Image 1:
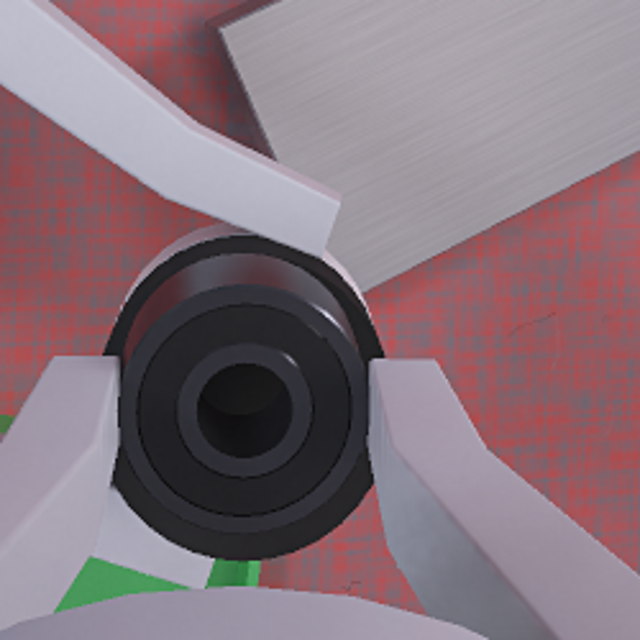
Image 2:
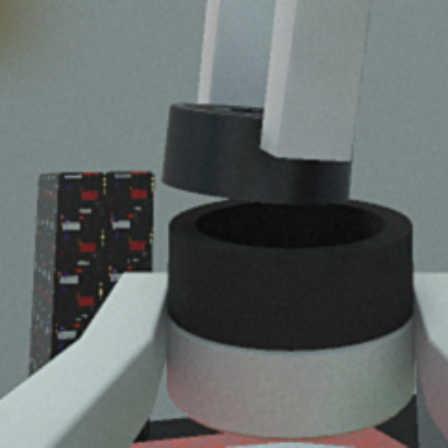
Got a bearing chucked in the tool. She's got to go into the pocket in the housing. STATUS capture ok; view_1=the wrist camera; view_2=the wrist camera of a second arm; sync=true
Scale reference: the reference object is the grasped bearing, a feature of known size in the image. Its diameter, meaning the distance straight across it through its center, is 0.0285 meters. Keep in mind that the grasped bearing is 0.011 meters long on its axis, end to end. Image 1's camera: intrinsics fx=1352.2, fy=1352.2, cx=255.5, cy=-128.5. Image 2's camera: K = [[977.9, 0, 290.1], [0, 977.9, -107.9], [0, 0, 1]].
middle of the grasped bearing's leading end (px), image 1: (240, 370)
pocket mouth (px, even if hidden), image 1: (243, 405)
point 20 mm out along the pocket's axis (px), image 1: (242, 462)
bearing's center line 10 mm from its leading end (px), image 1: (244, 406)
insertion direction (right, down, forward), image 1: [-0.01, 0.09, 1.00]
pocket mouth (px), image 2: (290, 222)
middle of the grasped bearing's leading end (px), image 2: (255, 188)
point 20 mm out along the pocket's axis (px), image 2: (290, 89)
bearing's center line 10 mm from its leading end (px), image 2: (262, 120)
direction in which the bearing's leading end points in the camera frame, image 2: [-0.09, 0.98, -0.17]
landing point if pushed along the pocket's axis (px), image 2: (255, 225)
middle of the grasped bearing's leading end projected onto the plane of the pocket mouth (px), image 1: (240, 357)
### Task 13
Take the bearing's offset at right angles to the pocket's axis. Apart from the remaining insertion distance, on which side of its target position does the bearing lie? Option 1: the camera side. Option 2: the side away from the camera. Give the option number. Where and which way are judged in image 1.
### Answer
1
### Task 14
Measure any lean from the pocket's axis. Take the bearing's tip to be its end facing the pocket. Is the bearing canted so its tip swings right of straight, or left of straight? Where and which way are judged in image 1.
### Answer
Left
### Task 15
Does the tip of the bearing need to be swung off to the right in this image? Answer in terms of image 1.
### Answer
Yes.
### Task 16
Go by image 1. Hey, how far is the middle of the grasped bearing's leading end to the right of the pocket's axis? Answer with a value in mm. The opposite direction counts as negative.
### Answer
0
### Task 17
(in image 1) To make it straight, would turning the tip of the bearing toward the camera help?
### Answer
No
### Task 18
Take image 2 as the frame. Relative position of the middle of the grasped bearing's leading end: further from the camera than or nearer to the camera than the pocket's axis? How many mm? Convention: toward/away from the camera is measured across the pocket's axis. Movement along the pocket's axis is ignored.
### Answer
2 mm nearer
